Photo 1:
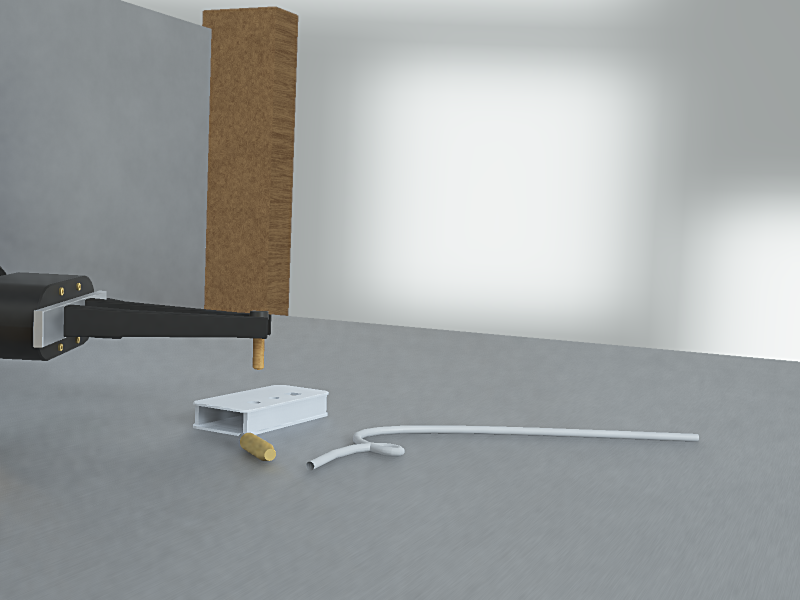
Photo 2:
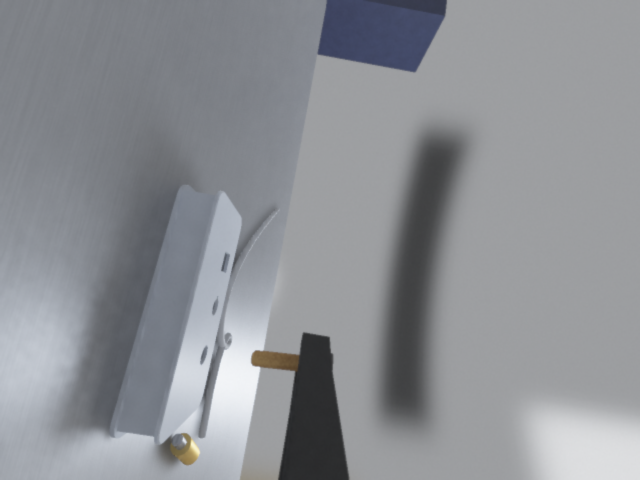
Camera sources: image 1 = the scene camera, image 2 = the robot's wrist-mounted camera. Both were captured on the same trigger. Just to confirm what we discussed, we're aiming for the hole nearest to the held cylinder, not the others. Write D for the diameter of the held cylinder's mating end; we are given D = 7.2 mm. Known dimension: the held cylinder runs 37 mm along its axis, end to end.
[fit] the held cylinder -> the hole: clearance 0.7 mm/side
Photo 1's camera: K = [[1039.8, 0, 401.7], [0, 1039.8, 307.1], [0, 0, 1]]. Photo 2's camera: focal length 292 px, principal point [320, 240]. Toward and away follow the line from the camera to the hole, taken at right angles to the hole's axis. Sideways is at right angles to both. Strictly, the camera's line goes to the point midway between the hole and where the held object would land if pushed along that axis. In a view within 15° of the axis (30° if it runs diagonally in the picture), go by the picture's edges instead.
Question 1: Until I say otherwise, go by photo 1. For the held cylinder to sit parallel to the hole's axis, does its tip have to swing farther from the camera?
Yes
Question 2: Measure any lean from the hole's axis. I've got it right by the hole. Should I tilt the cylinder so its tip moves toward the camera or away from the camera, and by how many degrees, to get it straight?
Tip away from the camera, 4°
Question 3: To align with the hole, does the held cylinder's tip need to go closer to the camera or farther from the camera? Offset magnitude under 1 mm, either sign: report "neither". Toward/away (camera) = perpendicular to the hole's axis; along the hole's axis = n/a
neither
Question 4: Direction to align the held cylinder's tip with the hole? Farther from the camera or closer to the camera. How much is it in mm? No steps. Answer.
0 mm
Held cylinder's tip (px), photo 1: [258, 369]
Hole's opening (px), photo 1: [253, 402]
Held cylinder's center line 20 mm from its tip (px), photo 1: [258, 338]
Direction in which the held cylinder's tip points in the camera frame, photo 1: [-0.02, 1.00, 0.01]
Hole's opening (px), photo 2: [204, 355]
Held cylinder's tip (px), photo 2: [251, 357]
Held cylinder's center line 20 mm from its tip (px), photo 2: [294, 362]
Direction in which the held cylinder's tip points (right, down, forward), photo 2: [-0.99, -0.10, 0.02]
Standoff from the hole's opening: 21 mm
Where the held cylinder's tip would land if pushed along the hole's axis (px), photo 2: [206, 350]
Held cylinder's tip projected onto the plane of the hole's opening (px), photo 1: [257, 402]
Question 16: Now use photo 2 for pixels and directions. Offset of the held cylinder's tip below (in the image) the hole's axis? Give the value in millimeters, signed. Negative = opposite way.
-2
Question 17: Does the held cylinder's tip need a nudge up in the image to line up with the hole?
No
